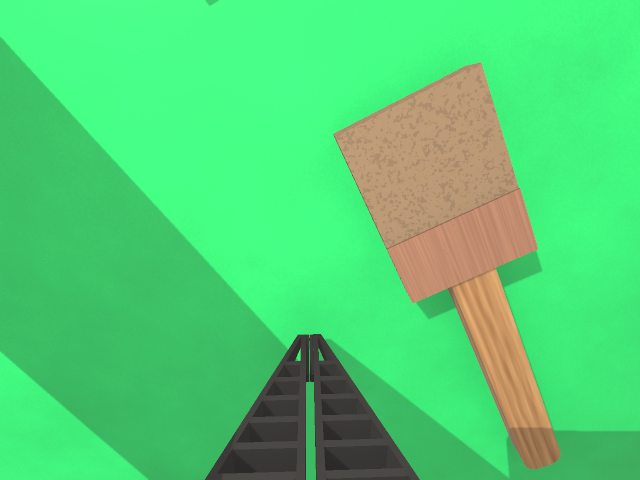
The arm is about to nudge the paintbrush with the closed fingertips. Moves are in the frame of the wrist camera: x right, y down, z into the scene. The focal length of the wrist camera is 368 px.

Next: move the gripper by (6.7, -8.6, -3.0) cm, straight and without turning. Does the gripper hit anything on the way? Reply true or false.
true

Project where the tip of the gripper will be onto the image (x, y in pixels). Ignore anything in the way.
(499, 115)
